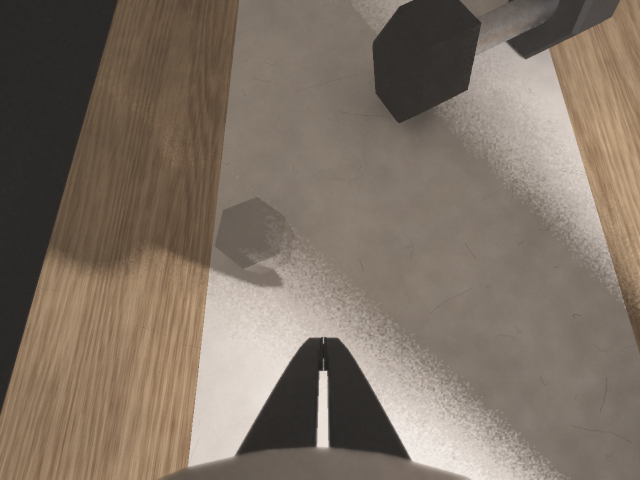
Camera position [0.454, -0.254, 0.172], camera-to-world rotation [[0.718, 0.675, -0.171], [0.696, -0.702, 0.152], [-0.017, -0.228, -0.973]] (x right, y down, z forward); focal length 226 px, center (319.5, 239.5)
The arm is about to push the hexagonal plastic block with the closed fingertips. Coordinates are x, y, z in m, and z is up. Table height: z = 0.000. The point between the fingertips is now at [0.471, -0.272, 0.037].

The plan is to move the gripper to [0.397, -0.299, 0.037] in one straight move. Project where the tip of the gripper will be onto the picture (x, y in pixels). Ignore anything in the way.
[202, 281]

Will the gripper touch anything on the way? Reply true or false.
false
